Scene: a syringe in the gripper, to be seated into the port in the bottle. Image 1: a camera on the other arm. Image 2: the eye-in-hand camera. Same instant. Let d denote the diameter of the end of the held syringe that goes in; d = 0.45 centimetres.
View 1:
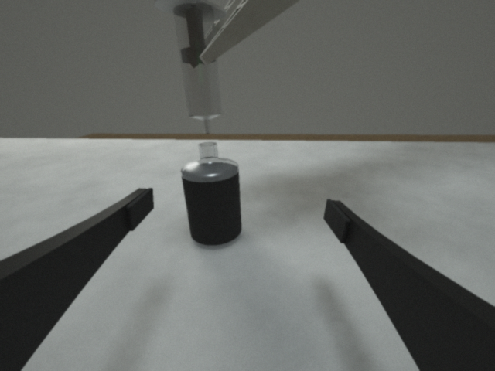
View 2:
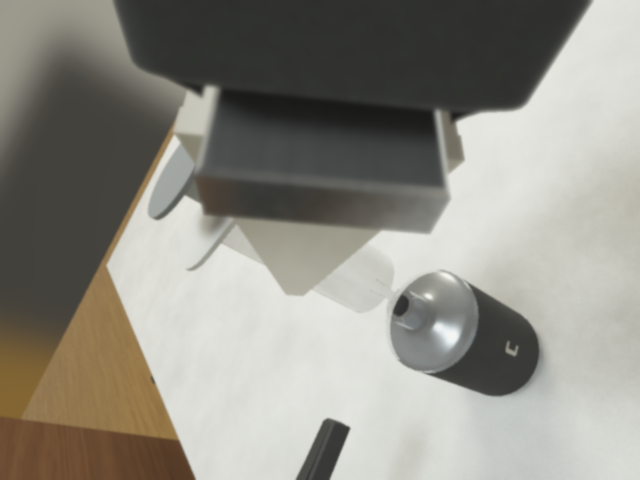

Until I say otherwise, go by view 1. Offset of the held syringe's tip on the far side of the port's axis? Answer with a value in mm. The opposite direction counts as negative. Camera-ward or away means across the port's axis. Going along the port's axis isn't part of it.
2.0

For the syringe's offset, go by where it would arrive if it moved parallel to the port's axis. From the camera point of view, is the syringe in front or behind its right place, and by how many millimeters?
Behind, 2.0 mm
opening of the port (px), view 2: (399, 305)
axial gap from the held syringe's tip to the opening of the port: 6.7 mm

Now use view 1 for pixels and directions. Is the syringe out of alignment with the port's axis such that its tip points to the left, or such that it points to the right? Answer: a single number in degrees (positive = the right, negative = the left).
1
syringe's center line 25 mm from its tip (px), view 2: (342, 266)
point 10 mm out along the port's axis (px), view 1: (206, 129)
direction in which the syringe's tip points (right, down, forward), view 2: [0.72, 0.43, 0.54]
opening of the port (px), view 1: (207, 144)
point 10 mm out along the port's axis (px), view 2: (381, 297)

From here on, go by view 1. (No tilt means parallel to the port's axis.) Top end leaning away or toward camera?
away

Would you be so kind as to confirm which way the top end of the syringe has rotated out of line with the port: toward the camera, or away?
Away
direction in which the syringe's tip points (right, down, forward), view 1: [0.06, 0.94, 0.35]
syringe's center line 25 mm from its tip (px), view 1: (203, 93)
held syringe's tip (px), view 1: (207, 133)
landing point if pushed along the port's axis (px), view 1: (208, 143)
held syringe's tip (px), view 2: (390, 294)
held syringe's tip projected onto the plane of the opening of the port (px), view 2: (402, 300)
